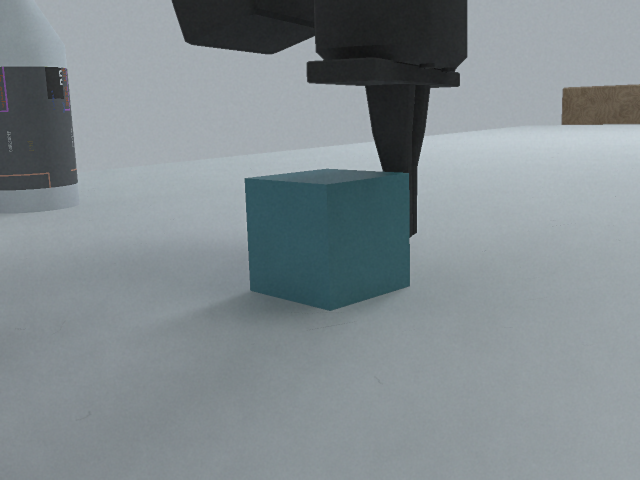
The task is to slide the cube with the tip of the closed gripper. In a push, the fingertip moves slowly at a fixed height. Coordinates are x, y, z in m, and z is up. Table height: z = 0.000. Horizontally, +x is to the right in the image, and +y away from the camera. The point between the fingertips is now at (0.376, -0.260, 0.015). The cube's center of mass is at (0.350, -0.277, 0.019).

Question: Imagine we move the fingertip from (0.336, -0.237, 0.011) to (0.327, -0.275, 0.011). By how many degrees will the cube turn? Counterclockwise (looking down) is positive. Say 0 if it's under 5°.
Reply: 20
